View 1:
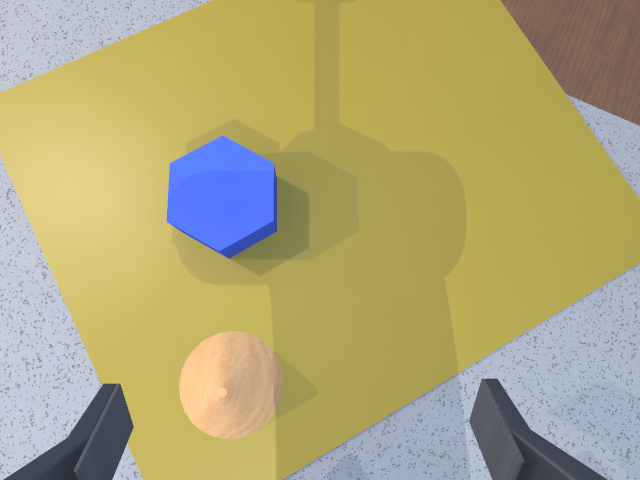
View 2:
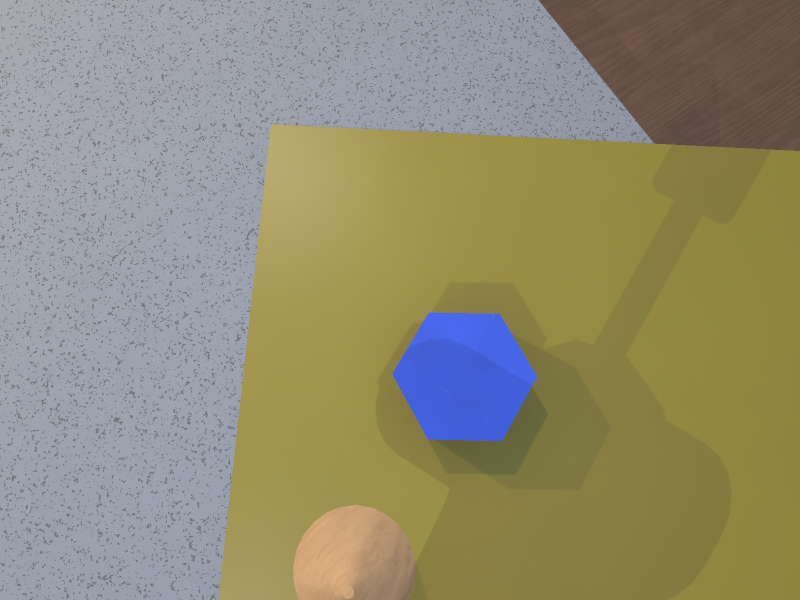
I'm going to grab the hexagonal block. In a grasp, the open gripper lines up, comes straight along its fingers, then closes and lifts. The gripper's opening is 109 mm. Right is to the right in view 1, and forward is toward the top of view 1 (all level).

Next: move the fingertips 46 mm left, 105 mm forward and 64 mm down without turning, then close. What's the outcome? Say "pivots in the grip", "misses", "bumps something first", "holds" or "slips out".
misses

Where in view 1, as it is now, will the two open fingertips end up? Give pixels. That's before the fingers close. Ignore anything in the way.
[107, 160] and [322, 162]

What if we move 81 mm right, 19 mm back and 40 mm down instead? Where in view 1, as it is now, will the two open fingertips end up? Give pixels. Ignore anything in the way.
[369, 433] and [631, 429]

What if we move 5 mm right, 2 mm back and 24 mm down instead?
[168, 397] and [461, 393]

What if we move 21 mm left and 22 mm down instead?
[93, 393] and [394, 389]

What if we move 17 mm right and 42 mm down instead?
[214, 383] and [474, 380]

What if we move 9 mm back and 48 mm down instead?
[173, 404] and [430, 401]

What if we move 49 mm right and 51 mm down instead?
[290, 380] and [535, 377]

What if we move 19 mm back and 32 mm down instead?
[159, 440] and [444, 435]
